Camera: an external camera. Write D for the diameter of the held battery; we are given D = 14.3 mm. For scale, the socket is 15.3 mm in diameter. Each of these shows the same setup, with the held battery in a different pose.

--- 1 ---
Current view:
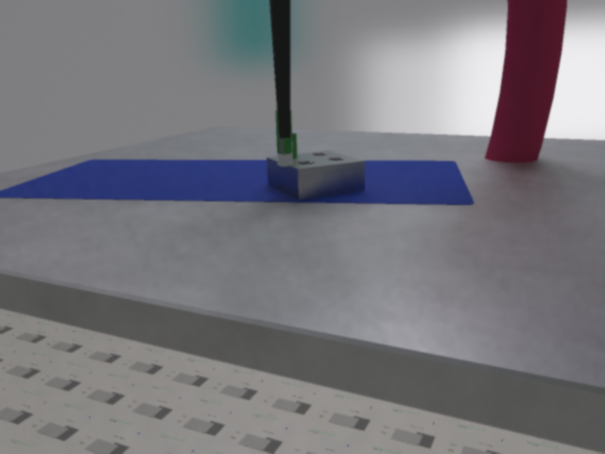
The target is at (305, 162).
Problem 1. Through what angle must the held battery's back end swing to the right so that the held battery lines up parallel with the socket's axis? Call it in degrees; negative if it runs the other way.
-0.5
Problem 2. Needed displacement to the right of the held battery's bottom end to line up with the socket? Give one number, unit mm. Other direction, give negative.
+19.0
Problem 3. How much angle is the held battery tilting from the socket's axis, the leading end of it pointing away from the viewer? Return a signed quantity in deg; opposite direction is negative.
+9.1
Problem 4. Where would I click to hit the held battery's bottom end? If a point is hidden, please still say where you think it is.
(285, 164)
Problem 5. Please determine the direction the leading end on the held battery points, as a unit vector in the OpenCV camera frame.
[0.01, 0.90, 0.44]

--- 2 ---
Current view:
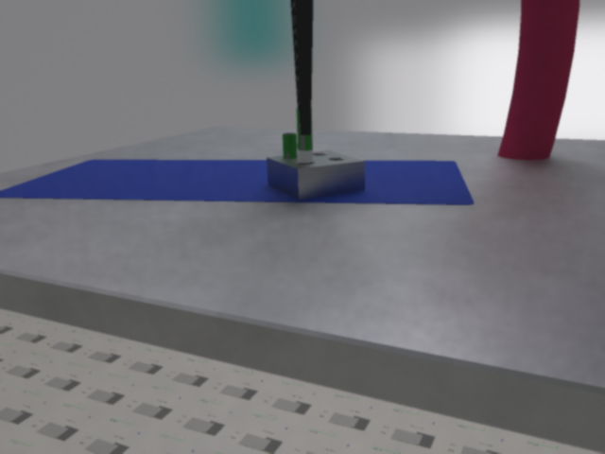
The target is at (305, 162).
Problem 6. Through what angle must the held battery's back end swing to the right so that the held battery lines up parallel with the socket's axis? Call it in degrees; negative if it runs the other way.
0.0
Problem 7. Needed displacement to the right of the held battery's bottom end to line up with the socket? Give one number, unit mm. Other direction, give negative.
0.0
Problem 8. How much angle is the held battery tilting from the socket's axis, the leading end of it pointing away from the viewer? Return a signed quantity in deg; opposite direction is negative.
0.0
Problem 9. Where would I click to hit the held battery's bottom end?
(305, 162)
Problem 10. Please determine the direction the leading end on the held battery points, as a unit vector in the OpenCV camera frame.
[0.03, 0.96, 0.29]
